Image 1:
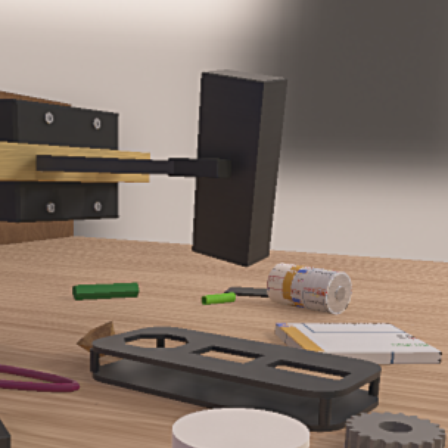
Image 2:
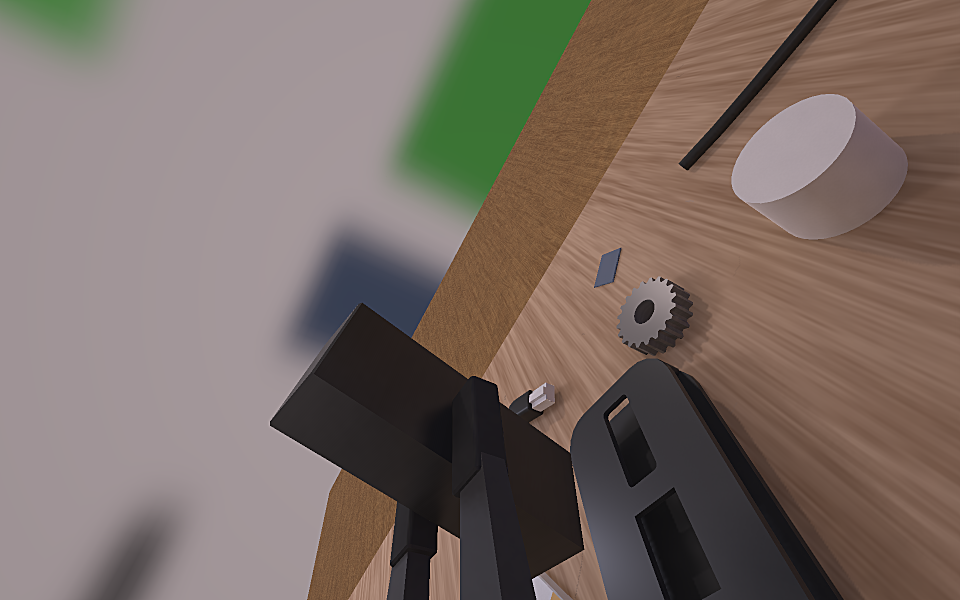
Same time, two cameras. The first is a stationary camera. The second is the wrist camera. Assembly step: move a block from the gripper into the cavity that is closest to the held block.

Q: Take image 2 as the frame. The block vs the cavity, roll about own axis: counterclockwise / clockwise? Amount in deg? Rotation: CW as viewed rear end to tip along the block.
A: counterclockwise, 1°

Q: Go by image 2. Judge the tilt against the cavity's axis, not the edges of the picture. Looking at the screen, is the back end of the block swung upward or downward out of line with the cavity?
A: upward

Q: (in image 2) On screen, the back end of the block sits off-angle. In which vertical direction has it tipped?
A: Up
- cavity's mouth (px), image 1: (227, 353)
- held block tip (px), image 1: (230, 254)
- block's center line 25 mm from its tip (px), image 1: (234, 202)
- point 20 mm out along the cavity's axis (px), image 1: (228, 313)
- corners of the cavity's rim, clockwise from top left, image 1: (188, 352), (212, 345), (265, 355), (243, 363)
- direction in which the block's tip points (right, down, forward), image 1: [-0.07, 0.89, 0.46]
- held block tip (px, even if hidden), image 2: (553, 512)
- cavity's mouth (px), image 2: (672, 548)
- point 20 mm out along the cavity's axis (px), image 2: (625, 534)
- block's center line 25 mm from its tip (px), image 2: (487, 469)
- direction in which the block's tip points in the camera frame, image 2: [0.76, 0.60, 0.25]
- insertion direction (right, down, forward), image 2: [0.86, 0.40, 0.31]
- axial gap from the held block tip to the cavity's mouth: 48 mm
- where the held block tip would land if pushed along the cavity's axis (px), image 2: (672, 548)
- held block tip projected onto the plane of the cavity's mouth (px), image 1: (226, 353)

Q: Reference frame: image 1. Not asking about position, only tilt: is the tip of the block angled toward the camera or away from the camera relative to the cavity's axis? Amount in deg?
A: away, 13°

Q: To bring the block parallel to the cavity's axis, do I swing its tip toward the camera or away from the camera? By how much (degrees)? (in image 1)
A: toward, 13°
